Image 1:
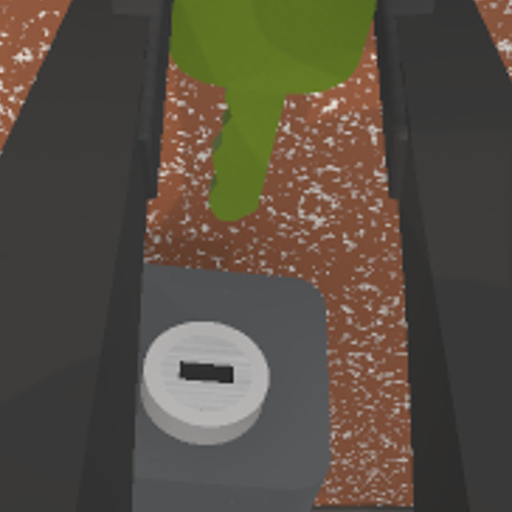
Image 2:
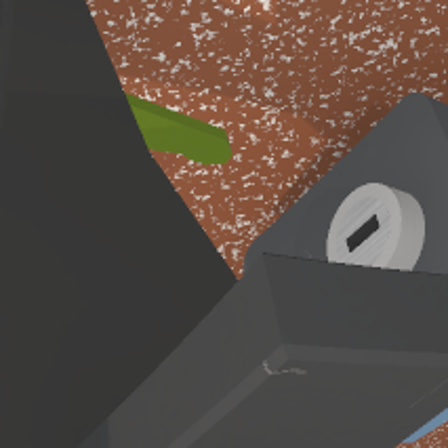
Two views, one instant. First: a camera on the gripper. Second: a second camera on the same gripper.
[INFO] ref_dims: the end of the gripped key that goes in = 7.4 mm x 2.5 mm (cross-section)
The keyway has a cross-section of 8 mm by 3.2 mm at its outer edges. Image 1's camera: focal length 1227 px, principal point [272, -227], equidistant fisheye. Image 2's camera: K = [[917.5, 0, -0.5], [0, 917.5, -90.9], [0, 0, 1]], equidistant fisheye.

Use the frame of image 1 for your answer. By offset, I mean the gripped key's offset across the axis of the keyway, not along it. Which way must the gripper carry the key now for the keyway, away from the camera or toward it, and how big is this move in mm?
Toward the camera, 9 mm.
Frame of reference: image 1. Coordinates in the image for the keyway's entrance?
[206, 372]
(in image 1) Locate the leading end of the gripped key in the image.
[226, 213]
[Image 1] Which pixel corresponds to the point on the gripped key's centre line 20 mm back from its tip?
[247, 119]
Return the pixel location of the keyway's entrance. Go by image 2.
[362, 233]
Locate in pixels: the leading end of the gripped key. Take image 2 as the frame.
[227, 154]
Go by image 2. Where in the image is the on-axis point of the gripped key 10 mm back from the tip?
[178, 136]
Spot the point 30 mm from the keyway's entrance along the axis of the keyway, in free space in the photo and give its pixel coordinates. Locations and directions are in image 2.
[230, 191]
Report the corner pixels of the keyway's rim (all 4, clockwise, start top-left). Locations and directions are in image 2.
[345, 239], [375, 213], [380, 227], [349, 253]
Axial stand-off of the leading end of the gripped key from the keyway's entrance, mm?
28 mm
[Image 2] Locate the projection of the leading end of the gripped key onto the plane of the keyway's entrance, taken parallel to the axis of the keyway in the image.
[346, 195]
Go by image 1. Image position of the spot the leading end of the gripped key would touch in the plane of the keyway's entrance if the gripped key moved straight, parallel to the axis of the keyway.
[203, 319]
